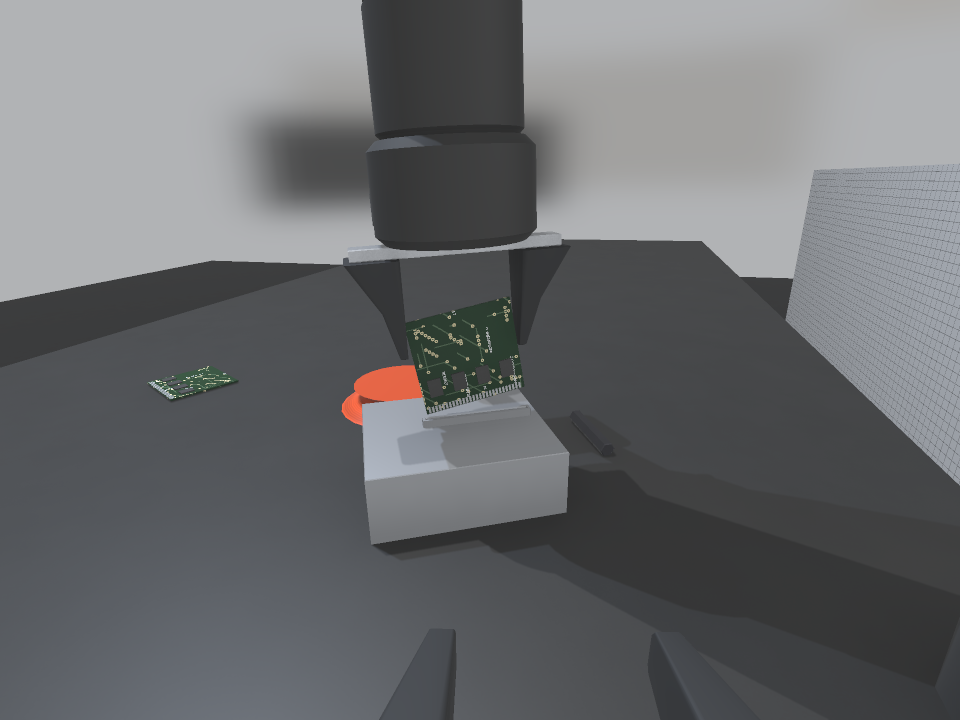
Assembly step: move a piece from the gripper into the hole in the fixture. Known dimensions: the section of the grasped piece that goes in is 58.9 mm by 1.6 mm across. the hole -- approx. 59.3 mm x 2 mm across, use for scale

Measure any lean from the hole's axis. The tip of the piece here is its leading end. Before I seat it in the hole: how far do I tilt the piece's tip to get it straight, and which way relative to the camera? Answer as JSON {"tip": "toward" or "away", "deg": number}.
{"tip": "toward", "deg": 4}
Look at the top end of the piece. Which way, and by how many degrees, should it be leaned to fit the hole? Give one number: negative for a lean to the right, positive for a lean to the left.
-10°
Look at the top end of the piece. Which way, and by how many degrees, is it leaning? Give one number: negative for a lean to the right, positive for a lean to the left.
+10°
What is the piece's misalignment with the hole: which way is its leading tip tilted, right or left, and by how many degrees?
Right, 10 degrees
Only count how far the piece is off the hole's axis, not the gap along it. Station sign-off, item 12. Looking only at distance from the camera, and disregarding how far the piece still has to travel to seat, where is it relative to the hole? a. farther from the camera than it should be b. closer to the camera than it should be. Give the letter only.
a
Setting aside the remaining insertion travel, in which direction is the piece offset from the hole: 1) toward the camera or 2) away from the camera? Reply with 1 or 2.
2
